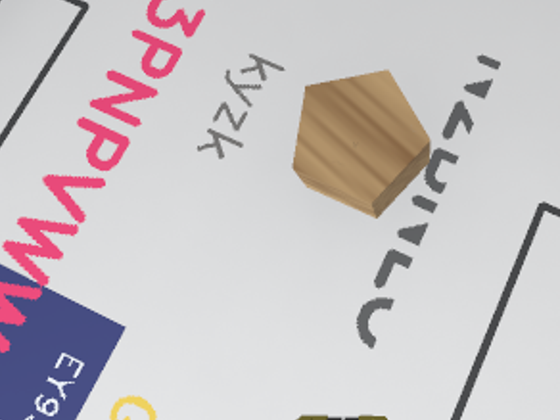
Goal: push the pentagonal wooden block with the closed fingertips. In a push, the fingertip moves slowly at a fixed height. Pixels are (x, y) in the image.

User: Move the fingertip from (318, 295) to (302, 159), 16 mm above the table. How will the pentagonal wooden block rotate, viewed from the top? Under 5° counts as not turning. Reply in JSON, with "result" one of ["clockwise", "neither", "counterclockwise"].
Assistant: {"result": "clockwise"}
